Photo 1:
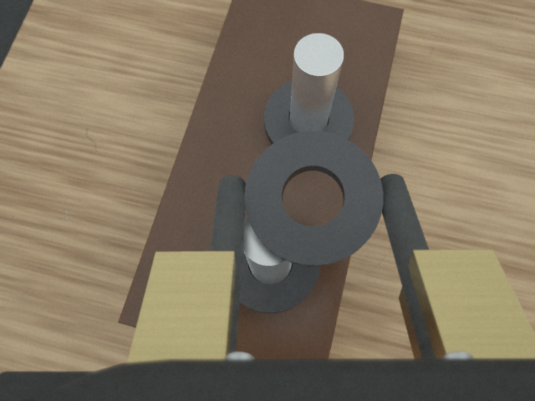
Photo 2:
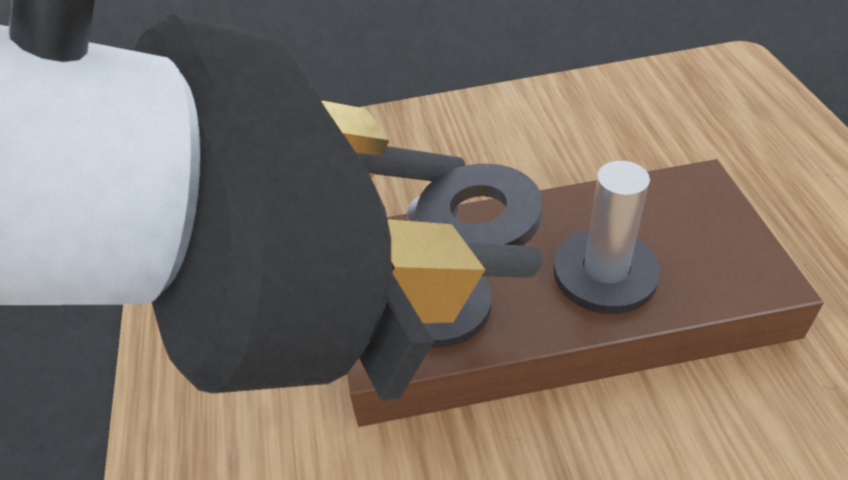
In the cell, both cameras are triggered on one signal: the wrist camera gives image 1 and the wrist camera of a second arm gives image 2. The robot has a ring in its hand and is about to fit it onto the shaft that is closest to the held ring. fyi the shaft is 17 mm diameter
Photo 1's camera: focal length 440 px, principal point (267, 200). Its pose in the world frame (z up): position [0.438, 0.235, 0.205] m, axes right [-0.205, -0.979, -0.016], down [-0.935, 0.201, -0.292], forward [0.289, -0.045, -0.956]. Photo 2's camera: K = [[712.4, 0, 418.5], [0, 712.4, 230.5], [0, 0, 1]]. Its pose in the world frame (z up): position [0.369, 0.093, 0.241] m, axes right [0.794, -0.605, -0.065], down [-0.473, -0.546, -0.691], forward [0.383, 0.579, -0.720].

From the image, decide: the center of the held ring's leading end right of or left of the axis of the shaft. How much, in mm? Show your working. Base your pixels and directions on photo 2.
Leading end at (479, 215), shaft at (432, 210)
Gap along the axis ≈ 4.1 mm
Pushed straight on, it lands at (479, 224)
Its miss has a component of 46.6 px right
Scale that way ≈ 3.05 px/mm
Offset = 46.6 / 3.05 = 15.3 mm
=> right, 15.3 mm
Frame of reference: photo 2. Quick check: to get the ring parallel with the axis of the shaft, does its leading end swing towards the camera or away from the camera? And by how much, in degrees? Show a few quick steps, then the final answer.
If it were straight, the ring would be seen about 45° from end-on
It's seen about 46° from end-on
Its upper end leans 46 - 45 = 1° away from the camera, so its leading end points towards the camera
=> away, 1°
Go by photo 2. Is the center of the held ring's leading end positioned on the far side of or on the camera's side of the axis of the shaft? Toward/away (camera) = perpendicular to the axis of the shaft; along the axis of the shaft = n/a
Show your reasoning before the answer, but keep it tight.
Photo 2: leading end at (479, 215), shaft at (432, 210)
Photo 1: leading end at (312, 199), shaft at (268, 237)
Let g be the gap along the axis, d the offset away from photo 2's camera, and s the offset to the right in photo 2
s ≈ 15.3 mm
In photo 2 it looks -2.6 mm out along the axis: 0.71 g + 0.7 d - 0.03 s = -2.6
In photo 1 it looks 13.7 mm across the axis (right is positive): -0.87 d + 0.49 s = 13.7
Solving: g = 4.0 mm, d = -7.1 mm
=> camera's side
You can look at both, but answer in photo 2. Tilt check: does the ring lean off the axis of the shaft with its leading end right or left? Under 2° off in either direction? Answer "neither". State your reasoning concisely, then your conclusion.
Leading end at (479, 215)
10 mm back along its center line: (476, 192)
If it were straight, that would be at (479, 192)
The difference has a component of 2.7 px left
At about 3.24 px/mm, that's 2.7 / 3.24 = 0.8 mm
Its upper end leans asin(0.8 / 10) = 5° that way, so its leading end points right
=> right
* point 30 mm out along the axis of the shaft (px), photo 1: (267, 210)
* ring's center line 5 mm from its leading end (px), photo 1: (313, 195)
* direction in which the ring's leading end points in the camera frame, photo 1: [0.08, 0.23, 0.97]
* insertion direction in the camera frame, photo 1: [0.02, 0.29, 0.96]
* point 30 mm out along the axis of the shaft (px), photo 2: (427, 140)
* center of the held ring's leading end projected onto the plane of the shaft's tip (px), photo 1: (311, 203)
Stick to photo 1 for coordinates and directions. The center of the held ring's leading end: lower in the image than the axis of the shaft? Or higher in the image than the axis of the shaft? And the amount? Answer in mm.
higher, 10.6 mm
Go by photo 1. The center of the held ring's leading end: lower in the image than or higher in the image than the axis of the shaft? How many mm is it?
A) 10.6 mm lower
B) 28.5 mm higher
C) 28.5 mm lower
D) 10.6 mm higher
D
